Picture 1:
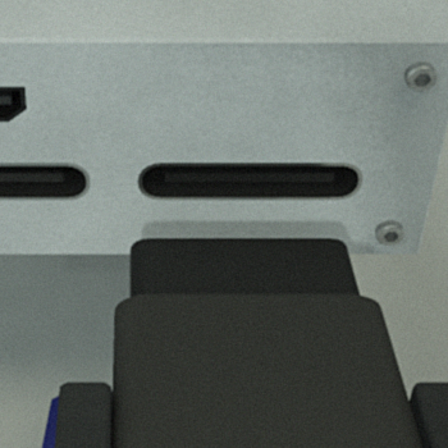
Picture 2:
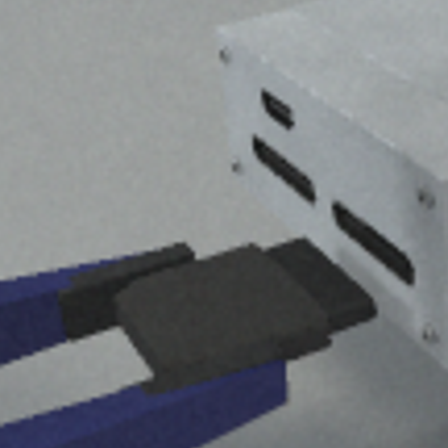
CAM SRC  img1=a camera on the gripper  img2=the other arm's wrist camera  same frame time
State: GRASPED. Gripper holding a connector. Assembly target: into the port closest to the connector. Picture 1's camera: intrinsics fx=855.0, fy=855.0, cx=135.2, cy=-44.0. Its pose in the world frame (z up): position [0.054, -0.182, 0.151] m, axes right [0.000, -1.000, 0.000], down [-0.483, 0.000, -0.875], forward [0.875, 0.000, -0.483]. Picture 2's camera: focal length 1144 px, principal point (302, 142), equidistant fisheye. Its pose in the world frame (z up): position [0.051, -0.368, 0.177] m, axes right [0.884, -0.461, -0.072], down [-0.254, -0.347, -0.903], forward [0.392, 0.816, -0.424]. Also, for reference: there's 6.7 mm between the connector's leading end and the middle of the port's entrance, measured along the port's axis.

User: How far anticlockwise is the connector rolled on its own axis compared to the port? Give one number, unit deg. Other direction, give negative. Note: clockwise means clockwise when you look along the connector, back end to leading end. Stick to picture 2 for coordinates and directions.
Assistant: 0
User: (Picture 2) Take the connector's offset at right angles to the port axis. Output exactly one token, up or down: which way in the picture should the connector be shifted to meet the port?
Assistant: up
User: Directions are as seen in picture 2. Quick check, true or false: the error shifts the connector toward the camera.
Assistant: False
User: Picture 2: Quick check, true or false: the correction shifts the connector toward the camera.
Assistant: True
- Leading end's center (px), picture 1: (238, 250)
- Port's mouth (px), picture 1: (250, 181)
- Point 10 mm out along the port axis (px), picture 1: (258, 235)
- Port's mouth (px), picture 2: (371, 241)
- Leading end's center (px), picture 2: (338, 275)
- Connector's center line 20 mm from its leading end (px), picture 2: (247, 306)
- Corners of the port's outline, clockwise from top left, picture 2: (332, 197), (412, 261), (413, 289), (334, 223)
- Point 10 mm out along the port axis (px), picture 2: (326, 256)
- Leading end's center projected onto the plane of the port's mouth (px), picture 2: (367, 265)
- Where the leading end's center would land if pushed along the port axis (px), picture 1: (233, 214)
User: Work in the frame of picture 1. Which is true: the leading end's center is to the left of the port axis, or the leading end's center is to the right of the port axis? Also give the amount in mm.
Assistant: Left, 3 mm
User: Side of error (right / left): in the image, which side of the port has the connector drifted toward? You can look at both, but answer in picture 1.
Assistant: Left
